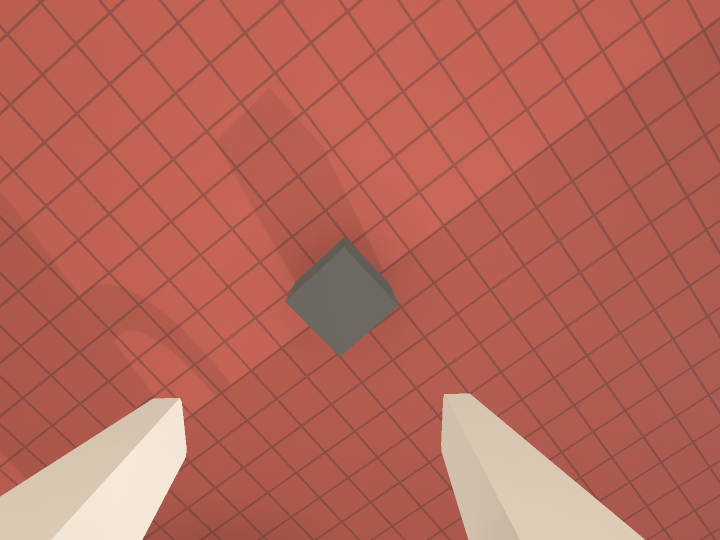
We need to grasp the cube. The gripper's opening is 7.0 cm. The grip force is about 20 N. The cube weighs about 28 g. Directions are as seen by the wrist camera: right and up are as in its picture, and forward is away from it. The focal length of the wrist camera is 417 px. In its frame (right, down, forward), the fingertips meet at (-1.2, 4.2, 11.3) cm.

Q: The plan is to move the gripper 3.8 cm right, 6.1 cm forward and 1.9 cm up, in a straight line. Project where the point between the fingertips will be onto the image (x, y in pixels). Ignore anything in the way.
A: (420, 324)

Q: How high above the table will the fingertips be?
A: 2.3 cm

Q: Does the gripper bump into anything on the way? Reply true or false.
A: true

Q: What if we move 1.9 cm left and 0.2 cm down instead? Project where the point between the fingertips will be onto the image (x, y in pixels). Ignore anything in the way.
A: (244, 429)

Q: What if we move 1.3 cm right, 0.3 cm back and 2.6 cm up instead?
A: (361, 330)

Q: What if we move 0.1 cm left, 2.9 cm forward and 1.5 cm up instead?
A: (321, 348)

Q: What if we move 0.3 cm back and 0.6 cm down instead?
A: (312, 451)

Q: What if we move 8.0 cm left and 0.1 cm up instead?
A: (18, 421)

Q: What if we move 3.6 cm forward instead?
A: (325, 386)

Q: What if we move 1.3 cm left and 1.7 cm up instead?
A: (266, 361)
